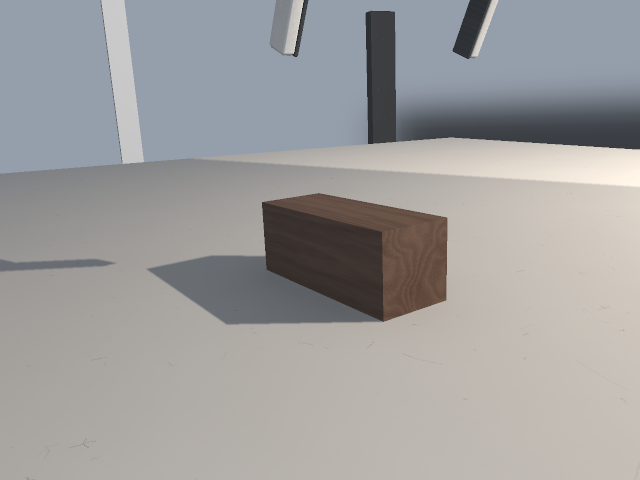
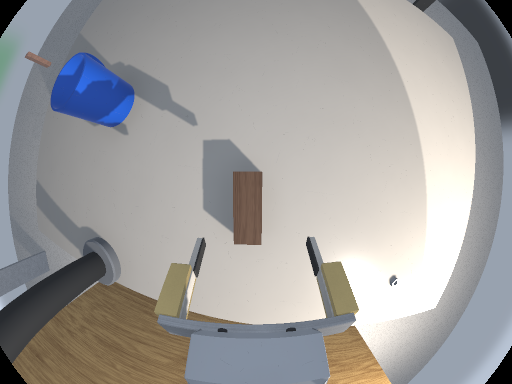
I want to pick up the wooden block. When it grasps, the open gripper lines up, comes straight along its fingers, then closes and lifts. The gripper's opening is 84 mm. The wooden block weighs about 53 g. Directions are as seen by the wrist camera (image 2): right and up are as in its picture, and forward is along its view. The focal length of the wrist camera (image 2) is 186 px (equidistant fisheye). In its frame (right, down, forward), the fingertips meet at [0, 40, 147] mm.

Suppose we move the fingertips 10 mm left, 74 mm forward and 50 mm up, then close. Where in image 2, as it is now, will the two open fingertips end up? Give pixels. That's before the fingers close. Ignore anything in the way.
[213, 184] and [282, 183]

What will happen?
It's held firmly, and lifts cleanly.

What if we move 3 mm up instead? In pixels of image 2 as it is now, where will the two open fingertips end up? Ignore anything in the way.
[205, 237] and [306, 236]

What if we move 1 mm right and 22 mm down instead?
[207, 265] and [305, 264]

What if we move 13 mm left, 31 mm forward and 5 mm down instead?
[201, 237] and [285, 237]

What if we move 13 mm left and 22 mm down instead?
[193, 264] and [290, 265]
